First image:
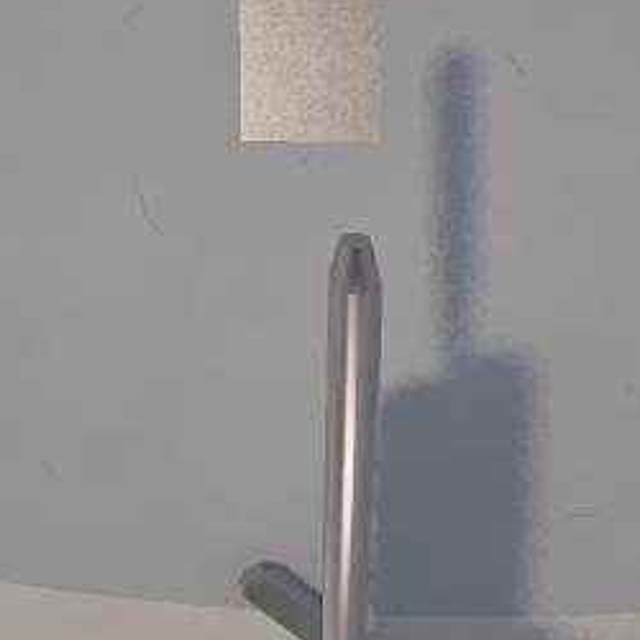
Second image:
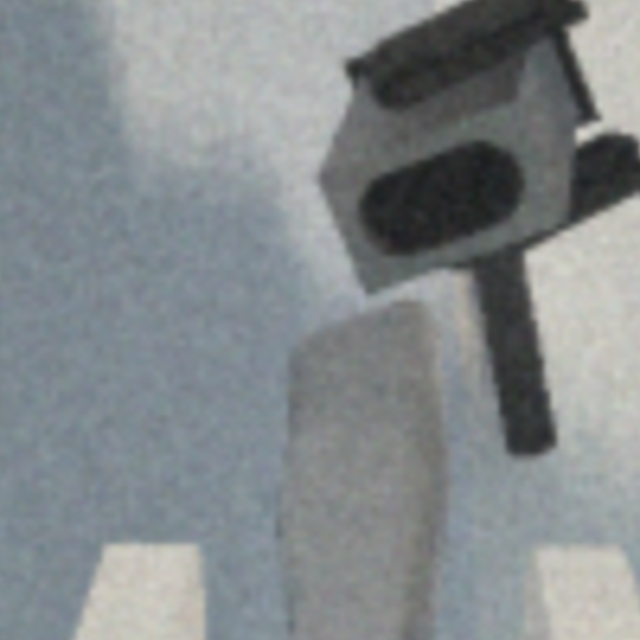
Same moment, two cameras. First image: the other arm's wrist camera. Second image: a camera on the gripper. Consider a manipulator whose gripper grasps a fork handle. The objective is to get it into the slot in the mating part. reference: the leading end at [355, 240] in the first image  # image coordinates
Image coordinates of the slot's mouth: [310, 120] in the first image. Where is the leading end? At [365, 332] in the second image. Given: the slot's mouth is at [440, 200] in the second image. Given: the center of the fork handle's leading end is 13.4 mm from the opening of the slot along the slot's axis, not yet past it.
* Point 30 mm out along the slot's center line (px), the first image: [307, 422]
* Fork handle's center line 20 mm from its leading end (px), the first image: [350, 426]
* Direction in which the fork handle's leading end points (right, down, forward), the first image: [0.01, -0.99, -0.17]
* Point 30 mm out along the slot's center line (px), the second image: [406, 316]
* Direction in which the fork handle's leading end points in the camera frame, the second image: [0.02, -0.36, 0.93]
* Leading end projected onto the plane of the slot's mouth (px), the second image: [382, 280]
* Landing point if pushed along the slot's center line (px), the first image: [358, 107]
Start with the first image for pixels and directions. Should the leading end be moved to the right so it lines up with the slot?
No
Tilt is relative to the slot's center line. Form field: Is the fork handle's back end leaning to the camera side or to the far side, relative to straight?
The back end leans 7° to the camera side.
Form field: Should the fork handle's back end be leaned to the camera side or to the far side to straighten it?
The back end should be leaned 7° to the far side.
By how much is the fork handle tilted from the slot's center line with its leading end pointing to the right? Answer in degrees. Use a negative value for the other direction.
0
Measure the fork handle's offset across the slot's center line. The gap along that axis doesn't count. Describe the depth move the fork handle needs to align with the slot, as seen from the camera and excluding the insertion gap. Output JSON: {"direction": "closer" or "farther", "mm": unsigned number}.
{"direction": "closer", "mm": 7.2}
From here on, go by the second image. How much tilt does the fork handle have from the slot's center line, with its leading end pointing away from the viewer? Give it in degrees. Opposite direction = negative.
4
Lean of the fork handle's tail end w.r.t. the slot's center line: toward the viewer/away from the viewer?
Toward
